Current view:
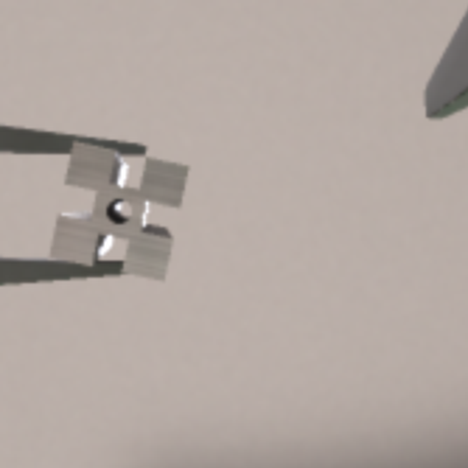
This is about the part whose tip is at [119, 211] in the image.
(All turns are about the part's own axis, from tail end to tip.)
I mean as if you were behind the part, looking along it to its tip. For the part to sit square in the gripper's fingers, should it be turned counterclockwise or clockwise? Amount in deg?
11 degrees clockwise
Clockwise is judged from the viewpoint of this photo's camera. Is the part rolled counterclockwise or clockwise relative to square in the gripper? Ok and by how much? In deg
11 degrees clockwise
